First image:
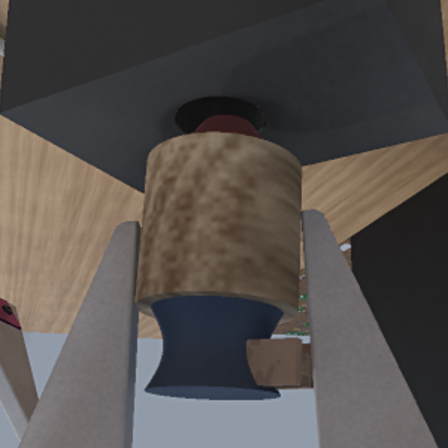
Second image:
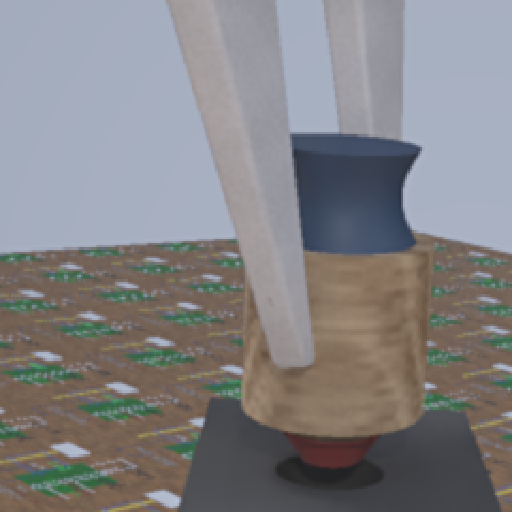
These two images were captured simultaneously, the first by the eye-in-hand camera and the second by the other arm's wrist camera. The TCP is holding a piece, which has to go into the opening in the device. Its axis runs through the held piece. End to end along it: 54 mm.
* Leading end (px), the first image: [227, 127]
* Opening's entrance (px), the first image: [220, 120]
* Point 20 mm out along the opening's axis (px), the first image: [220, 212]
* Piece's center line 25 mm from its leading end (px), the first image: [221, 244]
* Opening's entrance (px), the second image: [330, 471]
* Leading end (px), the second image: [330, 456]
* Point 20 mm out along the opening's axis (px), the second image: [338, 357]
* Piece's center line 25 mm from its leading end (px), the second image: [337, 316]
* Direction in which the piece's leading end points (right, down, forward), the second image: [-0.07, 0.96, 0.27]
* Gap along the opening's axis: 2 mm
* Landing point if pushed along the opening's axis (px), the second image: [330, 467]
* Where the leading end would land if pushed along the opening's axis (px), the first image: [227, 118]
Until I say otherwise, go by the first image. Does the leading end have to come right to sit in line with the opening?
No
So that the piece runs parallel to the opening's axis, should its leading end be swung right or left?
Left
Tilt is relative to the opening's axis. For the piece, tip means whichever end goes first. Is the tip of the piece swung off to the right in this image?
Yes.
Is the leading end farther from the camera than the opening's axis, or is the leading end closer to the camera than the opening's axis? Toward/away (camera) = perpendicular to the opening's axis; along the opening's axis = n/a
Closer
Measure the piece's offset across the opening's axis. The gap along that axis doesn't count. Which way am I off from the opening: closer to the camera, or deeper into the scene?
Closer to the camera.
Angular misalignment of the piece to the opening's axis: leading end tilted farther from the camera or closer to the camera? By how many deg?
0°
